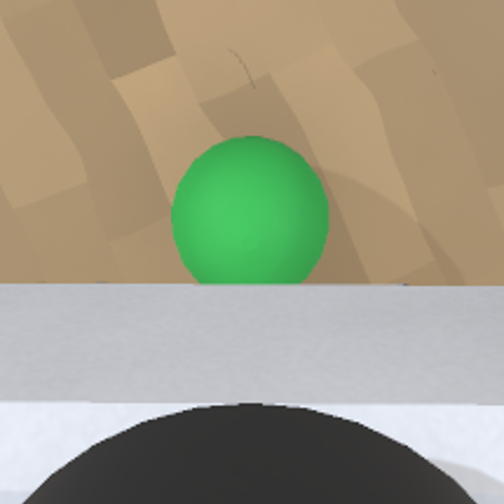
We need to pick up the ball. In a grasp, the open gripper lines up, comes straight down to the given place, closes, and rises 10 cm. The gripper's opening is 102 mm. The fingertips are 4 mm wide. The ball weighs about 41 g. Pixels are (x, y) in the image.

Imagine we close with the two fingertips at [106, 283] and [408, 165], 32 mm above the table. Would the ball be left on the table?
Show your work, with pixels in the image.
Way in: clear.
The fingers overlap it by 19 mm from their tips.
Width at the pads: 48 mm
Once gripped, the pads press on it about 10° from head-on.
Weight: about 41 g
Center of mass: [250, 216], 2 mm horizontally from the middle of where it's gripped
The pads can hold that.
Answer: No
